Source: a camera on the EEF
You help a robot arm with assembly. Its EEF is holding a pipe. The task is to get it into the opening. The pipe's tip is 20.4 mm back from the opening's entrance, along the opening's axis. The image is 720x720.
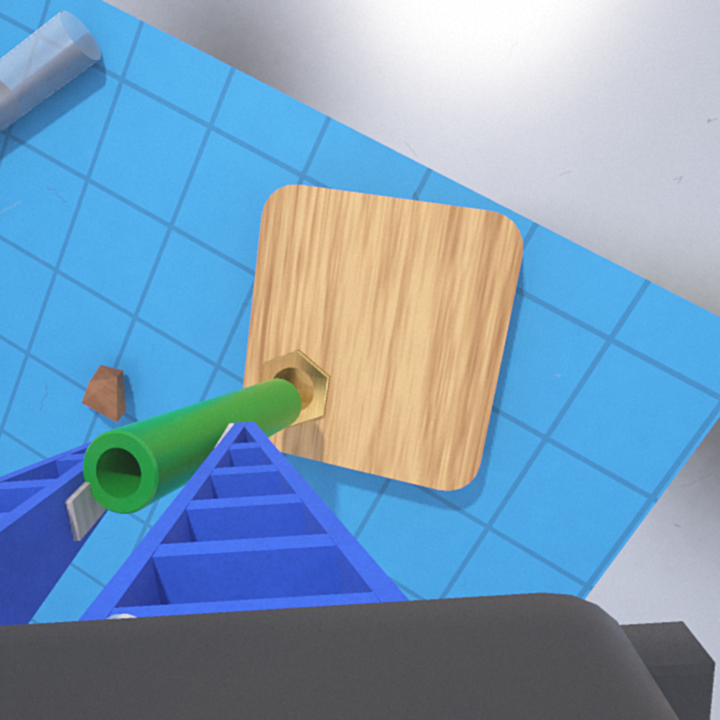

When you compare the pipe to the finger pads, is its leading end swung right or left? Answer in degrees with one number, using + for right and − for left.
13
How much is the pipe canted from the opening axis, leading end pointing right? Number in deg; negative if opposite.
-1
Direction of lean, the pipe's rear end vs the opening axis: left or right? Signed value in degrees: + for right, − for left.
1
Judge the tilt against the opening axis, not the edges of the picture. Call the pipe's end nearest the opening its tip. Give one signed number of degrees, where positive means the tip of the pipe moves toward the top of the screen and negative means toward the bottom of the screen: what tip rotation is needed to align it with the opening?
5
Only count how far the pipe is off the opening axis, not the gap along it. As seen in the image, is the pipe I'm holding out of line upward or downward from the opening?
upward
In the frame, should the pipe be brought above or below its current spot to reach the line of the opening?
Below
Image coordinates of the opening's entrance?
[292, 389]
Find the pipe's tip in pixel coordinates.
[277, 403]
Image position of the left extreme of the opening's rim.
[271, 388]
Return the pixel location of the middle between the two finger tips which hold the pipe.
[188, 442]
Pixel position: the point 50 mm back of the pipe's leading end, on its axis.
[184, 444]
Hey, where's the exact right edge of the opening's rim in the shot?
[314, 391]
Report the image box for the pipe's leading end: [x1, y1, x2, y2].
[254, 378, 301, 428]
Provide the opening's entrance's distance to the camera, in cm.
18.6 cm
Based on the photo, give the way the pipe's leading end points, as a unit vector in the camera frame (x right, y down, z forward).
[0.23, -0.09, 0.97]
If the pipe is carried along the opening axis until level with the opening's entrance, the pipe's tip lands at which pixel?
[302, 387]
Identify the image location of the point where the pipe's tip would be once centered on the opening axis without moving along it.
[266, 405]
